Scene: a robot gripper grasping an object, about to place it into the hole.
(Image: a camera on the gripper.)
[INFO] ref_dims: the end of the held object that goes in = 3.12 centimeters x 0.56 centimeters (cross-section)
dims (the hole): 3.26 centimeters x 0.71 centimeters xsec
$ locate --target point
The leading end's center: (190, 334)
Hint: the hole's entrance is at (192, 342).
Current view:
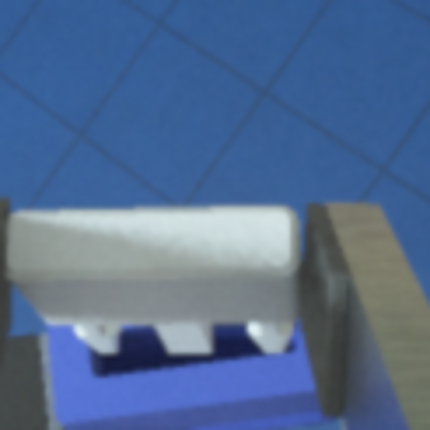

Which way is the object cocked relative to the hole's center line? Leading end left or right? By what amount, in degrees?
right, 4.4°
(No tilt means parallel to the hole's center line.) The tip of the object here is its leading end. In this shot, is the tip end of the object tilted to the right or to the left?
It's tilted to the right.
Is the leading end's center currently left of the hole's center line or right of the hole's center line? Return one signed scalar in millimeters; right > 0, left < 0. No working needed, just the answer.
0
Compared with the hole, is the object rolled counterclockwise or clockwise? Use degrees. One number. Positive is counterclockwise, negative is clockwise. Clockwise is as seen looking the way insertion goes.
-8.3
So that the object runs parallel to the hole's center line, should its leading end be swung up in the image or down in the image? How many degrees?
up, 1.9°
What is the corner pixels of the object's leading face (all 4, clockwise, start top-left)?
(100, 317), (284, 315), (285, 352), (98, 353)
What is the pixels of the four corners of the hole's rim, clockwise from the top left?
(86, 333), (292, 305), (300, 350), (91, 379)
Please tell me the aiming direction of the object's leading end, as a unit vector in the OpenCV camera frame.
[0.16, 0.42, 0.89]
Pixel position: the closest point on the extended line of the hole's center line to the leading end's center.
(191, 333)
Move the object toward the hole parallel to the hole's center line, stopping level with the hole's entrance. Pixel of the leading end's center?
(192, 343)
